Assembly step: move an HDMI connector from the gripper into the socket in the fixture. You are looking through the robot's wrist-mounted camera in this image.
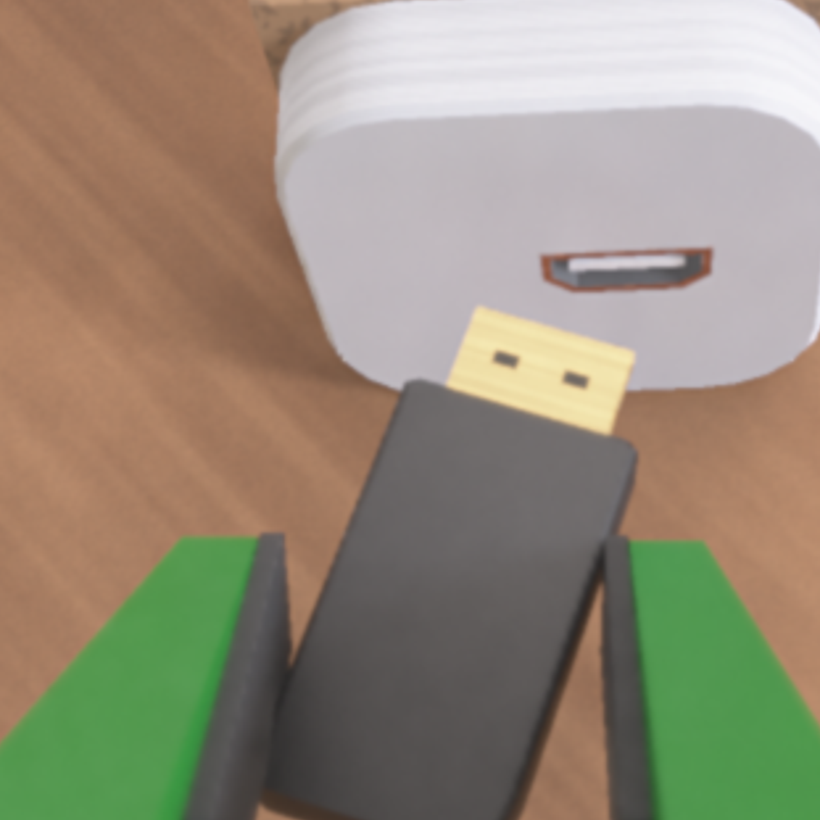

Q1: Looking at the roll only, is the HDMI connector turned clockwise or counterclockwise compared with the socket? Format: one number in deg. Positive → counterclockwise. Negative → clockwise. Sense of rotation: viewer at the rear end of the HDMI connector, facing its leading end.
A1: -5
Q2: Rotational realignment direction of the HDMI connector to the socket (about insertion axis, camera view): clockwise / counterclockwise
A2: counterclockwise
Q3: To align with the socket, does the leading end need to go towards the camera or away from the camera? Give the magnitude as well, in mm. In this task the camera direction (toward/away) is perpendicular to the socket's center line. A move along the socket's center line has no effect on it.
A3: Away, 16 mm
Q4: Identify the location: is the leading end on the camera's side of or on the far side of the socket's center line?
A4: Camera's side
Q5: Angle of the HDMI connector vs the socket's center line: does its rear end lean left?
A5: Yes
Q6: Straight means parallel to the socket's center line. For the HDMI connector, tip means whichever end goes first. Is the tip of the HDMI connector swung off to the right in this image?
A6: Yes.
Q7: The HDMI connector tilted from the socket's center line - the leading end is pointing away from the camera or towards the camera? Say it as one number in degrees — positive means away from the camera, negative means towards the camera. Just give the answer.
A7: 0
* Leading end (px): (556, 340)
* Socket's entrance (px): (627, 271)
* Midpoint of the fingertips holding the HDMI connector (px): (445, 592)
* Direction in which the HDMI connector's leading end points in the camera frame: [0.31, -0.89, 0.35]
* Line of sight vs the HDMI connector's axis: 62°
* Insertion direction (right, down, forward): [-0.01, -0.93, 0.38]
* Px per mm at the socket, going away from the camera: 5.7
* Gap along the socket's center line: 17 mm
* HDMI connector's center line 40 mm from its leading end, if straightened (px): (559, 788)
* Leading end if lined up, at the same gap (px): (630, 425)
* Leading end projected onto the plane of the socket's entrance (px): (554, 176)
